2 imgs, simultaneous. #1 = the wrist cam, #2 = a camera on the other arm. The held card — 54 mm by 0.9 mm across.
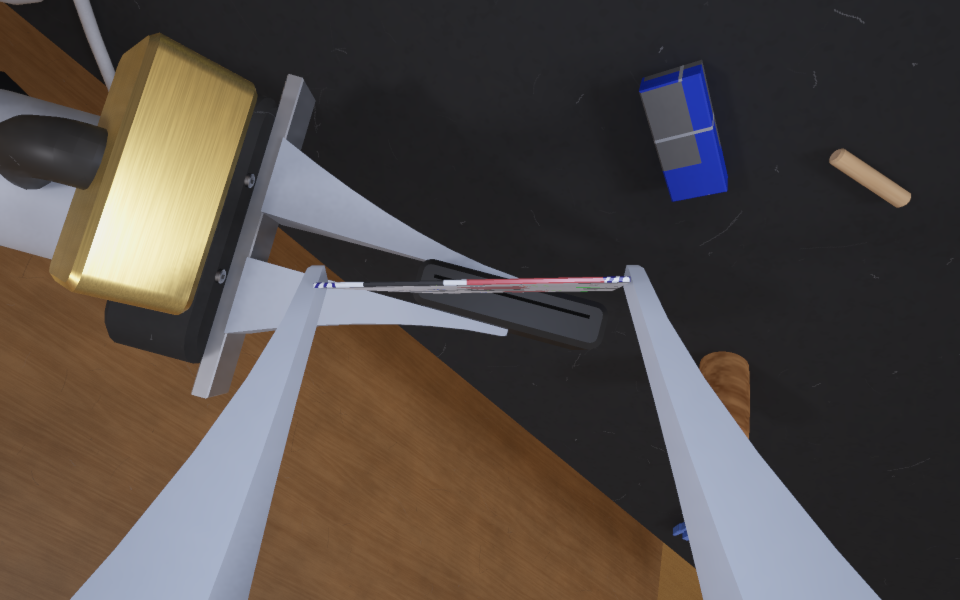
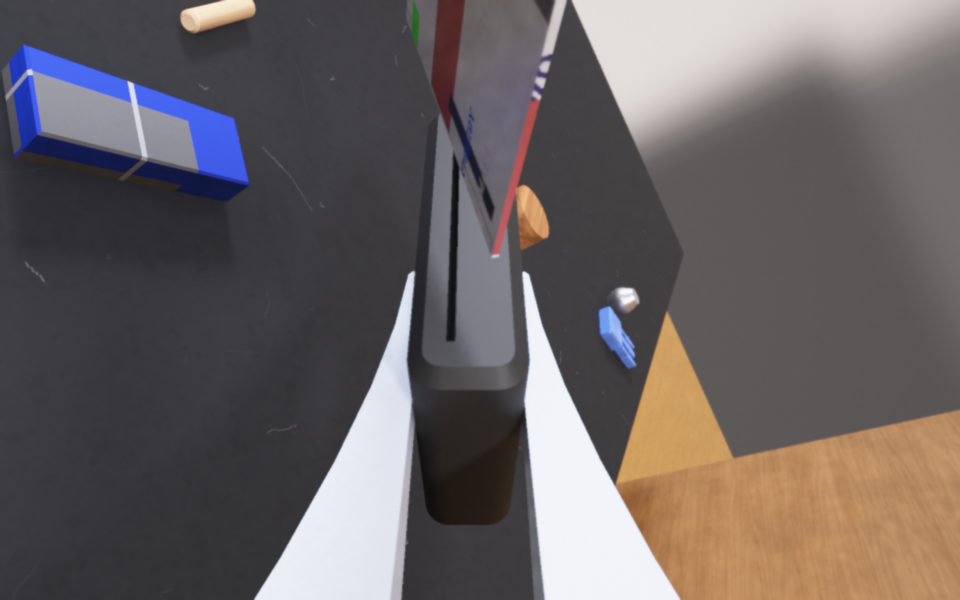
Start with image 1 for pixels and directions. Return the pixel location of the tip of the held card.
(523, 290)
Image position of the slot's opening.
(511, 296)
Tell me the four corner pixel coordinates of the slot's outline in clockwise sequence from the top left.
(437, 274), (587, 314), (586, 318), (436, 278)
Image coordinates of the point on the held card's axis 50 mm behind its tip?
(497, 287)
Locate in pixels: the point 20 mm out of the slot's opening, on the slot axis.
(511, 289)
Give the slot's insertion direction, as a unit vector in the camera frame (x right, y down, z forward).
[0.06, 0.08, 0.99]
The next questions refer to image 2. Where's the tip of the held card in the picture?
(444, 119)
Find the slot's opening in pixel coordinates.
(454, 210)
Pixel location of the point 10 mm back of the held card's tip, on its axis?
(451, 57)
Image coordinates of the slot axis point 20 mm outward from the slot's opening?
(452, 95)
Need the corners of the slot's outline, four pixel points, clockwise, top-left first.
(453, 124), (460, 124), (455, 335), (446, 335)
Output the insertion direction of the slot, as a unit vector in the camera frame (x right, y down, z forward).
[-0.01, 0.67, 0.75]
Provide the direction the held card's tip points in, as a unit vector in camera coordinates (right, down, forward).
[-0.14, 0.57, 0.81]
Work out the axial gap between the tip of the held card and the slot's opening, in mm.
14 mm
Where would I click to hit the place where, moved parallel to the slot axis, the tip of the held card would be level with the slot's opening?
(447, 196)
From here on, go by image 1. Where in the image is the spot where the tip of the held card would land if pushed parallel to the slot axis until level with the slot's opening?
(522, 295)
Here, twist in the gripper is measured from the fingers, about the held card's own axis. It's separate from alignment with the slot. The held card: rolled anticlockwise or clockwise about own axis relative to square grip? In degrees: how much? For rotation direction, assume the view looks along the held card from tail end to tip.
anticlockwise, 1 deg
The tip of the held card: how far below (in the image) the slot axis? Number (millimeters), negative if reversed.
0
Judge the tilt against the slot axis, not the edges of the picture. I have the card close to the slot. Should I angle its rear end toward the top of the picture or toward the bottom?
Top
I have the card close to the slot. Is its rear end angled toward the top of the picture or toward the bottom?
Bottom
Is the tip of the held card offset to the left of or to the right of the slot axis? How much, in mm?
right, 4 mm
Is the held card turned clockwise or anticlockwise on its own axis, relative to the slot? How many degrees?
anticlockwise, 15 deg
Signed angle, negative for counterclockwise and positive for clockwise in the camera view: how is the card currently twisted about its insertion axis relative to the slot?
-15°
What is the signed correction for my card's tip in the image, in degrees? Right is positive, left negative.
-8°
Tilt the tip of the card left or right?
Left
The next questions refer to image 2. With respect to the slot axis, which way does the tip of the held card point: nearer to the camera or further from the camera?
further
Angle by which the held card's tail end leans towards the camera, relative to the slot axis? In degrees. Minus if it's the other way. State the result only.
7
